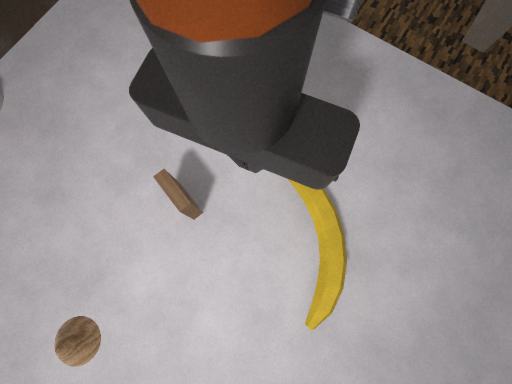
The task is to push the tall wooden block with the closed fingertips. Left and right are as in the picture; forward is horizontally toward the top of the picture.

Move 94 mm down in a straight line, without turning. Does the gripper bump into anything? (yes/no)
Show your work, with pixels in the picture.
Path of the gripper's tip: (248, 167) to (251, 190)
Height above the table: 78 mm to -16 mm
After 79 mm, a finger hits the table at (252, 186).
Answer: yes
